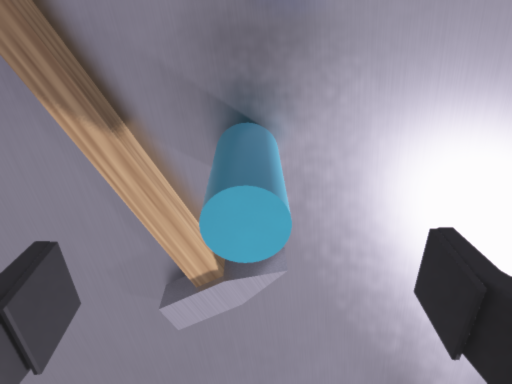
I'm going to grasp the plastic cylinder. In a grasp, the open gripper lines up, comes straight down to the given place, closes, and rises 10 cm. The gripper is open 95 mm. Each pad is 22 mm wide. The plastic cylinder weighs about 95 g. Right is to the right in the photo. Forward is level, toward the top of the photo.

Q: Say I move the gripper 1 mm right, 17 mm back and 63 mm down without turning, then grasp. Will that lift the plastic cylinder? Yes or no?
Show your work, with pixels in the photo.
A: Open fingertips: (146, 207) and (354, 200)
Their height above the table: 72 mm
Way in: clear.
The fingers overlap it by 12 mm from their tips.
Width at the pads: 39 mm
Once gripped, the pads press on it head-on.
Weight: about 95 g
Center of mass: (246, 182), 4 mm horizontally from the middle of where it's gripped
The pads can hold that.
Answer: Yes

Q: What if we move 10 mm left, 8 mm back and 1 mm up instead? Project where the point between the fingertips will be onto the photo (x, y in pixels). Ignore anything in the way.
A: (210, 290)

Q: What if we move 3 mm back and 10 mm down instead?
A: (245, 253)
